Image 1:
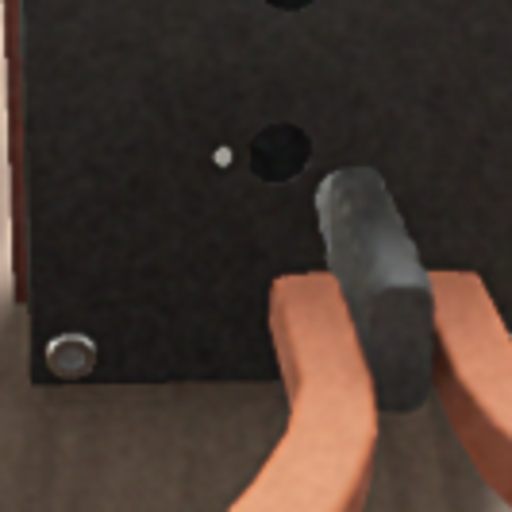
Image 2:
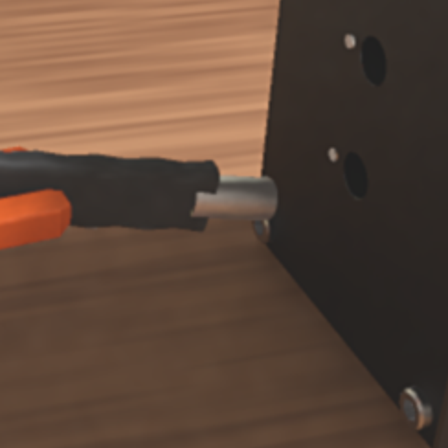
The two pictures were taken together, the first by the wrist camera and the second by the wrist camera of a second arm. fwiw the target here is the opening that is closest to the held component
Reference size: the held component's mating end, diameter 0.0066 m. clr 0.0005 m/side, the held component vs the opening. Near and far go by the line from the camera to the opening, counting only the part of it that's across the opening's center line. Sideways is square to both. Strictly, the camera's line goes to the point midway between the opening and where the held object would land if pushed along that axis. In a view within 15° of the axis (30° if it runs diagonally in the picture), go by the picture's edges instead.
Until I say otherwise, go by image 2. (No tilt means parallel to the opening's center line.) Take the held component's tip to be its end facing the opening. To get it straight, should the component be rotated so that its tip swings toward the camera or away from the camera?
Toward the camera
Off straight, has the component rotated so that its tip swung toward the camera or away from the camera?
Away from the camera
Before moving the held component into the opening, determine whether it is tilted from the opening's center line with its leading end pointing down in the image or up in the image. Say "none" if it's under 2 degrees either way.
down
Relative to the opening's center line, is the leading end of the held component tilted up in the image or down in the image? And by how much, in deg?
down, 13 degrees
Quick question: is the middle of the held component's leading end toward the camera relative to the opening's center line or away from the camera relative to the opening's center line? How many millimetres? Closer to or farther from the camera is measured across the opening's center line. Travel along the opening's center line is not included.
toward, 5.3 mm
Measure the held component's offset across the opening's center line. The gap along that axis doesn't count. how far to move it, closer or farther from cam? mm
farther, 5.3 mm
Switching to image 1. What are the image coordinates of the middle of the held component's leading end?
(346, 199)
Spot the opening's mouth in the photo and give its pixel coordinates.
(279, 154)
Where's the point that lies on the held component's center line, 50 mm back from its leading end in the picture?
(399, 347)
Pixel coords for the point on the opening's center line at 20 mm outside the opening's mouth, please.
(303, 229)
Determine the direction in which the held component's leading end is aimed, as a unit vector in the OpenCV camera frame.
[0.14, -0.37, 0.92]
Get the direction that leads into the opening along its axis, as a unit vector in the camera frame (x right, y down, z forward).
[0.03, -0.55, 0.83]
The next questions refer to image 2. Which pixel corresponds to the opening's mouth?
(355, 175)
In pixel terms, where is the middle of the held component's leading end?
(267, 199)
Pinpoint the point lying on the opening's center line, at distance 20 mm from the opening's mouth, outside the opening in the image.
(243, 199)
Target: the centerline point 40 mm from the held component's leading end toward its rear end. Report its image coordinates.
(13, 187)
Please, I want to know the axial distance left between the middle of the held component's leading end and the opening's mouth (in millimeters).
18.4 mm
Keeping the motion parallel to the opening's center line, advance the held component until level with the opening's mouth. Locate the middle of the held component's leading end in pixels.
(372, 176)
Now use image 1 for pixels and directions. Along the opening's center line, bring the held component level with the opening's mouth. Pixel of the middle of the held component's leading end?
(320, 131)
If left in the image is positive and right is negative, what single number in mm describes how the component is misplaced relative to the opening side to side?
-5.3 mm
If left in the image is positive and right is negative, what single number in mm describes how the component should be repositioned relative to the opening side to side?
+5.3 mm
